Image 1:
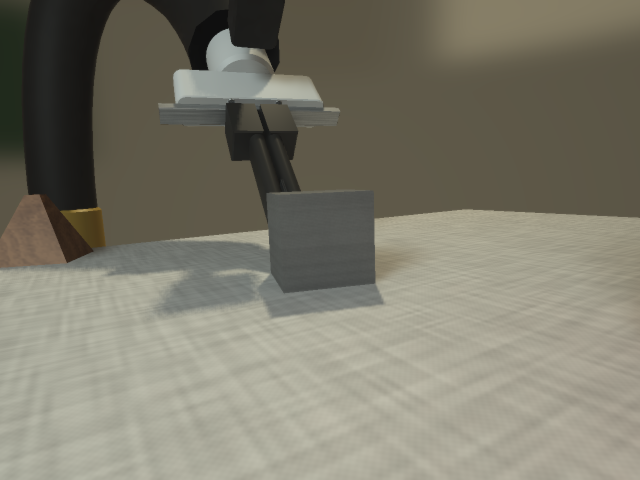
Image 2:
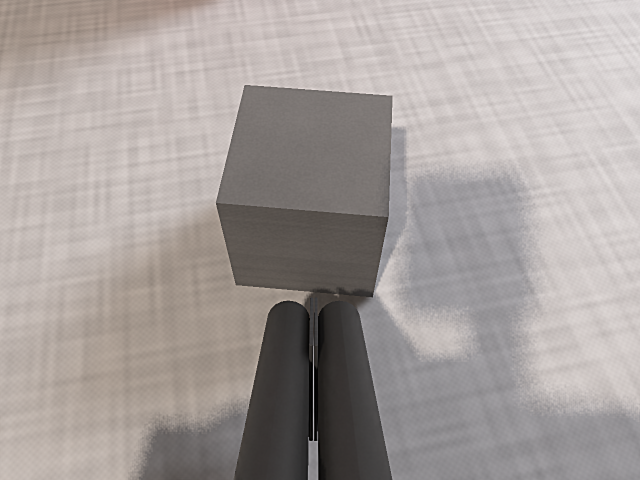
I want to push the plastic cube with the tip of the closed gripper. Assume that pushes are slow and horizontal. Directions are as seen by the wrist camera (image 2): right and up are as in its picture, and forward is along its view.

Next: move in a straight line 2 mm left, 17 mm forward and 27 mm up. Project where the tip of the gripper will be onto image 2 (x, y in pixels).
[308, 226]

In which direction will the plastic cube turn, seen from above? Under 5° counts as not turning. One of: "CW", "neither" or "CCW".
neither

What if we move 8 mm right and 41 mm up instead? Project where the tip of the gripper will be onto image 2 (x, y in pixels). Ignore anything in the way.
[348, 165]
